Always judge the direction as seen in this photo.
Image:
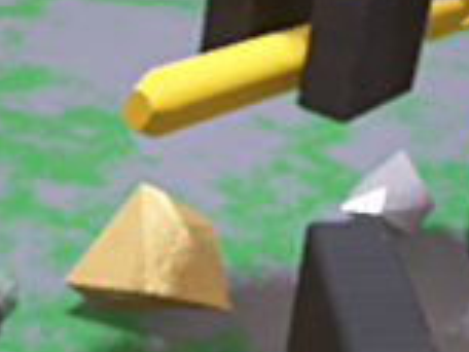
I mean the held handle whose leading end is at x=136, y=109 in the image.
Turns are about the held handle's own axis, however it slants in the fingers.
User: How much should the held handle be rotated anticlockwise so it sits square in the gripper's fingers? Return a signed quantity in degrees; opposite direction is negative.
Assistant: 30

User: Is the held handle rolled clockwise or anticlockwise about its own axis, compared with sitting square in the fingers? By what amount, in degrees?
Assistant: clockwise, 30 degrees

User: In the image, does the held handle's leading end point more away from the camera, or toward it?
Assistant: toward
